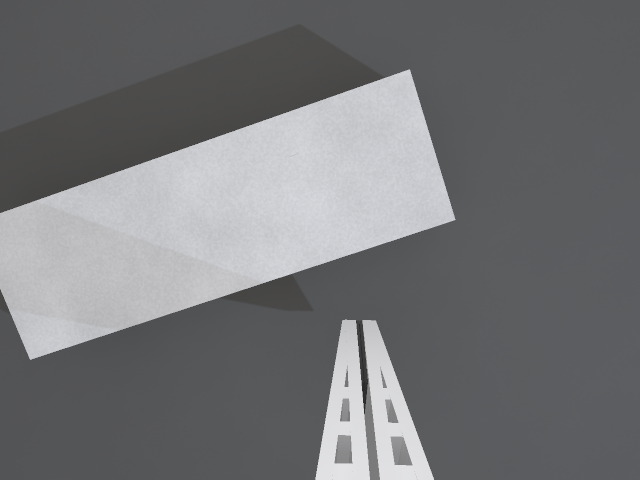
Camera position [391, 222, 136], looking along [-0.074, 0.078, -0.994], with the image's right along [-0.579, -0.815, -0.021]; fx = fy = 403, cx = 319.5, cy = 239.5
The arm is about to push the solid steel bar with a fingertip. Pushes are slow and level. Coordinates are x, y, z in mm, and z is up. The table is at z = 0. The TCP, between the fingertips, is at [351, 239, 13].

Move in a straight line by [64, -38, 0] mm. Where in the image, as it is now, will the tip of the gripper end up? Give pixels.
[338, 90]

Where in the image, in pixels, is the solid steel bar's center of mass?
[218, 219]

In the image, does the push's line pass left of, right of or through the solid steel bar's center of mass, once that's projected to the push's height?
Right of it

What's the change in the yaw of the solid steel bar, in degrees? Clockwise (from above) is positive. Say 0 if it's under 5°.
-35

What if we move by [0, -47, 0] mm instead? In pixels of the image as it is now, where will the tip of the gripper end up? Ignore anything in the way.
[484, 250]

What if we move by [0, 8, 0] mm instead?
[337, 349]

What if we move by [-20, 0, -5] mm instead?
[391, 378]

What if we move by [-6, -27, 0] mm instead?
[440, 301]
